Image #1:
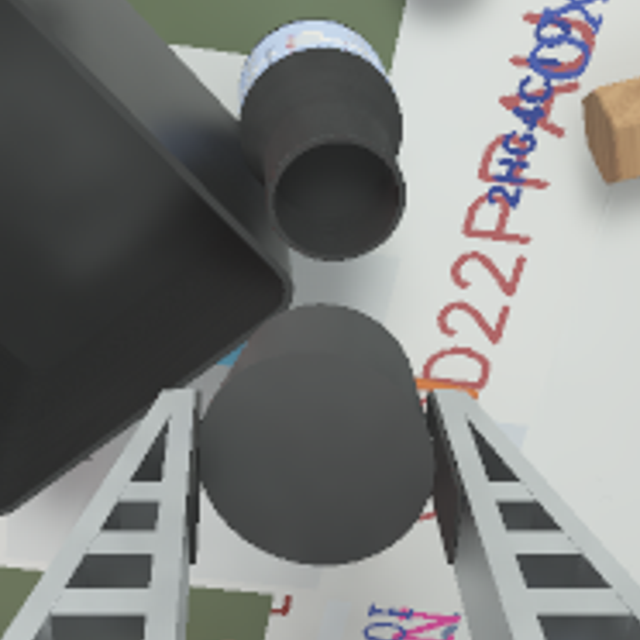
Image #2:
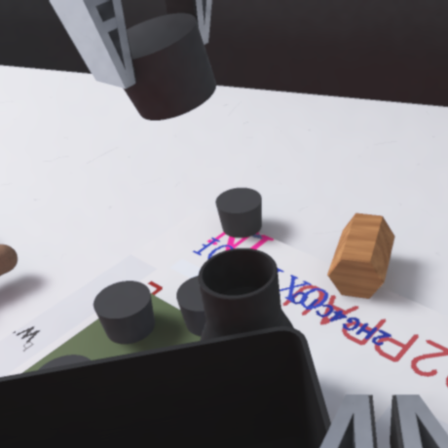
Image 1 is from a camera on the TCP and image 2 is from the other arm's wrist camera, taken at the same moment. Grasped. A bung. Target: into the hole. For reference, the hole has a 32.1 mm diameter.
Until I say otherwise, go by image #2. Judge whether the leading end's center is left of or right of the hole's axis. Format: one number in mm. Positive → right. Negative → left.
-12.1
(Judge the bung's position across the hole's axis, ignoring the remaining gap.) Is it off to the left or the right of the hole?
left
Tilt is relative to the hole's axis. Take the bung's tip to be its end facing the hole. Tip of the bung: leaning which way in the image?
Right
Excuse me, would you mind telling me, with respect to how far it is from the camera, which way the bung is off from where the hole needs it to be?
Too near the camera
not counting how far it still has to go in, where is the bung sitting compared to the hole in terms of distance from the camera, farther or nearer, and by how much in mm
nearer, 3.5 mm
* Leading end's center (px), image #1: (324, 387)
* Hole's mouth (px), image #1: (336, 200)
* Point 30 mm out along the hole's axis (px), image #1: (349, 257)
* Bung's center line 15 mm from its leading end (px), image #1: (317, 432)
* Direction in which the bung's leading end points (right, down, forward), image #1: [0.15, -0.25, 0.96]
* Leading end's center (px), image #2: (177, 97)
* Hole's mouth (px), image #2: (237, 271)
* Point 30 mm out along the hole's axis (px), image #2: (229, 217)
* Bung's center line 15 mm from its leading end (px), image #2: (159, 59)
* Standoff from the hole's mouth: 86.9 mm
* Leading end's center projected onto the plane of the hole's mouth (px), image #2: (211, 281)
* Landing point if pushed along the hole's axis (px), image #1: (295, 176)
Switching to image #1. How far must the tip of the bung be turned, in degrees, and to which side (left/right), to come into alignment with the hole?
6.6 degrees, left
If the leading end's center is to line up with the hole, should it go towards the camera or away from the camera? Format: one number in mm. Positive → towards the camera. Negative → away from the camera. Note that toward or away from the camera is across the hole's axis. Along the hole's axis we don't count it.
-8.8
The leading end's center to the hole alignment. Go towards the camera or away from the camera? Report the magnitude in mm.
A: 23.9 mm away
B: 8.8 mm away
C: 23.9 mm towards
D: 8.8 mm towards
B
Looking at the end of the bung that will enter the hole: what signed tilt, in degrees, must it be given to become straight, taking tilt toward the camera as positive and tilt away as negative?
12.1°
